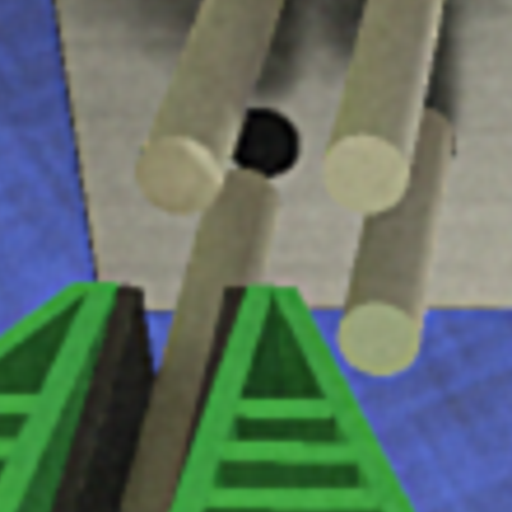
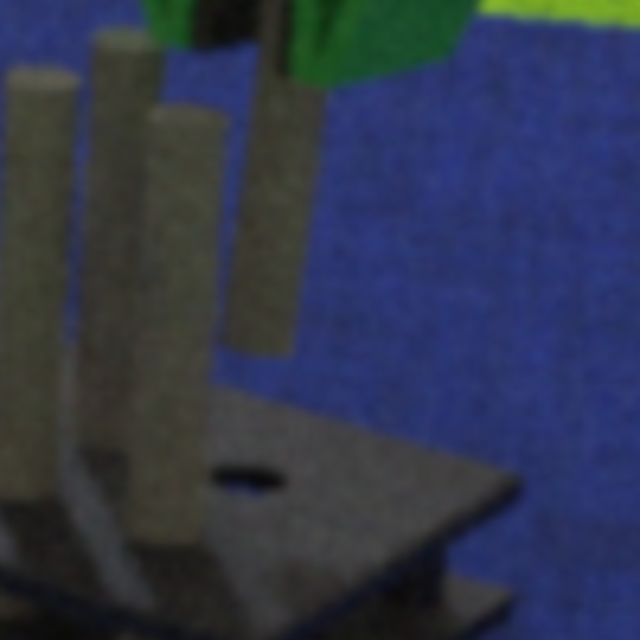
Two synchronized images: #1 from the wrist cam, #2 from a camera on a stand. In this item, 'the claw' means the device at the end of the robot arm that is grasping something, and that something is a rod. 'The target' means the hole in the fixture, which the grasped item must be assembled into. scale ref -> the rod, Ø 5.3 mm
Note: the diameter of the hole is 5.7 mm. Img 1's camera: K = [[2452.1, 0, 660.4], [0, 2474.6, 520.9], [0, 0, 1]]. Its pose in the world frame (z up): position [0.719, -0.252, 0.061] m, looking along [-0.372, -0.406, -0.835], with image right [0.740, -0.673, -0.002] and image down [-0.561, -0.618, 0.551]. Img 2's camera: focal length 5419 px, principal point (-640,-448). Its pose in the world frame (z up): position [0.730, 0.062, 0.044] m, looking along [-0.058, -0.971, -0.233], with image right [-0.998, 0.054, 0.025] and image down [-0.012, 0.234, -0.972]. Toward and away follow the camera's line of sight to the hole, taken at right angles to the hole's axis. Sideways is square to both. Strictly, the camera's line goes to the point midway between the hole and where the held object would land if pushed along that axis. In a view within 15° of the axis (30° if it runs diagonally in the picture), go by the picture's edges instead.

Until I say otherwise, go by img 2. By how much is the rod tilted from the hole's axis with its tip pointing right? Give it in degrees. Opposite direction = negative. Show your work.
Tip at (255,347)
10 mm back along its center line: (274,209)
If it were straight, that would be at (264,212)
The difference has a component of 9.5 px right
At about 14.61 px/mm, that's 9.5 / 14.61 = 0.7 mm
Its rear end leans asin(0.7 / 10) = 4° that way, so its tip points left
=> -4
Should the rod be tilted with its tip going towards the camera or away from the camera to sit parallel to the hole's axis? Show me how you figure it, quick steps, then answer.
Tip at (255,347)
10 mm back along its center line: (274,209)
If it were straight, that would be at (264,212)
The difference has a component of 5.0 px away from the camera
At about 4.92 px/mm, that's 5.0 / 4.92 = 1.0 mm
Its rear end leans asin(1.0 / 10) = 6° that way, so its tip points towards the camera
=> away
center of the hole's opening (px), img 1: (263,142)
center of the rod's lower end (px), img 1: (243,200)
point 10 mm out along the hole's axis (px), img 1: (243,202)
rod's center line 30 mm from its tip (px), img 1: (176,469)
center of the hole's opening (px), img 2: (247,478)
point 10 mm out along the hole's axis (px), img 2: (256,345)
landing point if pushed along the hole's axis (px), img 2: (246,479)
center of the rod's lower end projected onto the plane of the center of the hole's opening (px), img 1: (262,141)
